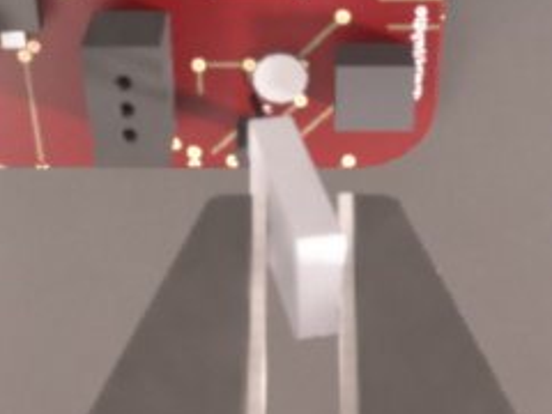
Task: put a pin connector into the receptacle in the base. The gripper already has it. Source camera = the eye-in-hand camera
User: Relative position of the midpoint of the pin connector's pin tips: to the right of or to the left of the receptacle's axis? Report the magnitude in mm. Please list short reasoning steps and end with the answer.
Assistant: Tip at [255, 124], receptacle at [126, 110]
Gap along the axis ≈ 4.1 mm
Pushed straight in, it lands at [256, 107]
Its miss has a component of 127.7 px right
Scale that way ≈ 8.55 px/mm
Offset = 127.7 / 8.55 = 14.9 mm
Final answer: 14.9 mm right

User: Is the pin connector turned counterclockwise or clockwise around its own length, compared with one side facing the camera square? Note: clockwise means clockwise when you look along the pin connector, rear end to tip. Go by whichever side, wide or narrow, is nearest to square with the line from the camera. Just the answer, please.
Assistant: clockwise

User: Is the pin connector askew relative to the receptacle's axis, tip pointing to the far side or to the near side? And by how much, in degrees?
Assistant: 3° to the far side

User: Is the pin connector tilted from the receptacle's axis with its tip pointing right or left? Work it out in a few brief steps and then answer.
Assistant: Tip at [255, 124]
30 mm back along its center line: [314, 277]
If it were straight, that would be at [243, 285]
The difference has a component of 68.6 px right
At about 10.63 px/mm, that's 68.6 / 10.63 = 6.5 mm
Its rear end leans asin(6.5 / 30) = 13° that way, so its tip points left
Final answer: left

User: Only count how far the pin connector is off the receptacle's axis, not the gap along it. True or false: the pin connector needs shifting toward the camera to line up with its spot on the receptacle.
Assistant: False

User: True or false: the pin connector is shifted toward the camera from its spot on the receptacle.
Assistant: True

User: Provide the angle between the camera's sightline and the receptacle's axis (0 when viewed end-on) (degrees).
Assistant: 30

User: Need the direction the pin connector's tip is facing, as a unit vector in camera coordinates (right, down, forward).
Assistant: [-0.21, -0.58, 0.79]

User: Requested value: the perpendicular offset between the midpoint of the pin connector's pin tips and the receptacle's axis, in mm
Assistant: 15.3
